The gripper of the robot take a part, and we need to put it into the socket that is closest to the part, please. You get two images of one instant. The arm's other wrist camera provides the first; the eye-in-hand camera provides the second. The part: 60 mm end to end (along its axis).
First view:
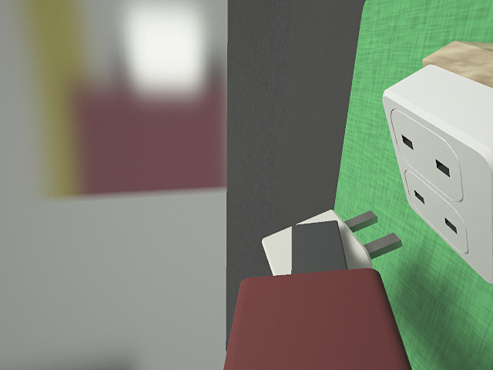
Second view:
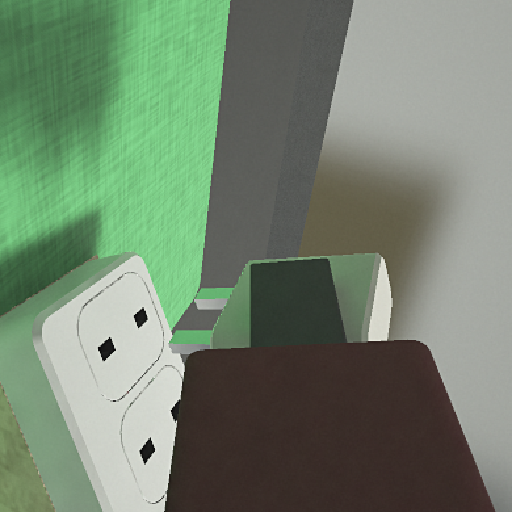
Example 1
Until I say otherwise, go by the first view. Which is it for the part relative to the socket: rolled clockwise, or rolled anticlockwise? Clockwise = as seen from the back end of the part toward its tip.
anticlockwise
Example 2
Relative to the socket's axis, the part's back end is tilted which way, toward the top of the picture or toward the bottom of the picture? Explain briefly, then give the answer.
Tip at [386, 226]
50 mm back along its center line: [293, 266]
If it were straight, that would be at [297, 273]
The difference has a component of 8.8 px toward the top of the picture
At about 2.07 px/mm, that's 8.8 / 2.07 = 4.3 mm
Its back end leans asin(4.3 / 50) = 5° that way, so its tip points toward the bottom of the picture
=> up
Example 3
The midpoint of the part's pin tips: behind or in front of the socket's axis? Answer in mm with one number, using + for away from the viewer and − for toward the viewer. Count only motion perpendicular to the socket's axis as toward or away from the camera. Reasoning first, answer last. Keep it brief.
The first view: tip at [386, 226], socket at [434, 210]
The second view: tip at [186, 319], socket at [124, 332]
Let g be the gap along the axis, d the offset away from the first view's camera, and s the offset downward in the first view
s ≈ -3.8 mm
In the first view it looks 22.1 mm out along the axis: 0.95 g + 0.31 d = 22.1
In the second view it looks -1.4 mm across the axis (down is positive): -0.98 d - 0.21 s = -1.4
Solving: g = 22.5 mm, d = 2.2 mm
=> 2.2
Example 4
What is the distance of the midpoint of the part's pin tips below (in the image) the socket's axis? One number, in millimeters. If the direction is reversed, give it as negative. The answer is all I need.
-3.8
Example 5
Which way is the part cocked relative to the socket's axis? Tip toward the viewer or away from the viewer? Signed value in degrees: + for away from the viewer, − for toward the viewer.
6
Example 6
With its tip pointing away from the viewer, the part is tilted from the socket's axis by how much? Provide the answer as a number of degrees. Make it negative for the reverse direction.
6
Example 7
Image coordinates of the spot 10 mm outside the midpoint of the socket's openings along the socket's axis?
[415, 220]
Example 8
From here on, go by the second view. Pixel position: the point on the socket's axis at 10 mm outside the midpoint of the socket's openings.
[148, 329]
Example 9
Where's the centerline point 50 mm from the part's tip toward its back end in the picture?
[342, 318]
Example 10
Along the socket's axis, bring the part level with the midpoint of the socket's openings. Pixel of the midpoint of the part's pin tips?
[131, 327]
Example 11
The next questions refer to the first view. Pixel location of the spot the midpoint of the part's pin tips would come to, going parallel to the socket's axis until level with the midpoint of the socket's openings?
[427, 204]
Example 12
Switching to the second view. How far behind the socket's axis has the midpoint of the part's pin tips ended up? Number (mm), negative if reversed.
4.2
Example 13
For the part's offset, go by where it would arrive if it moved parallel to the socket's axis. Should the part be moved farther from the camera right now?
No
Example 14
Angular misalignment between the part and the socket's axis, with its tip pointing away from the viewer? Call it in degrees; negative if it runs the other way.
-3
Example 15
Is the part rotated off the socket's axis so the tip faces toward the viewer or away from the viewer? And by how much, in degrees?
toward, 3 degrees
